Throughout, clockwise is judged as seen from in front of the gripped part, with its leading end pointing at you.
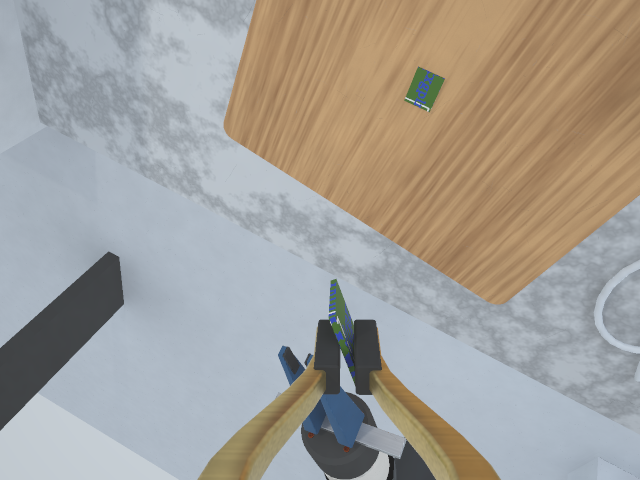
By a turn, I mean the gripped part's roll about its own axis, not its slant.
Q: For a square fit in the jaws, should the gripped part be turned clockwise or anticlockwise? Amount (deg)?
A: anticlockwise, 19.5°

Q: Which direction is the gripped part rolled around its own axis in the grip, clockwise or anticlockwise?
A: clockwise
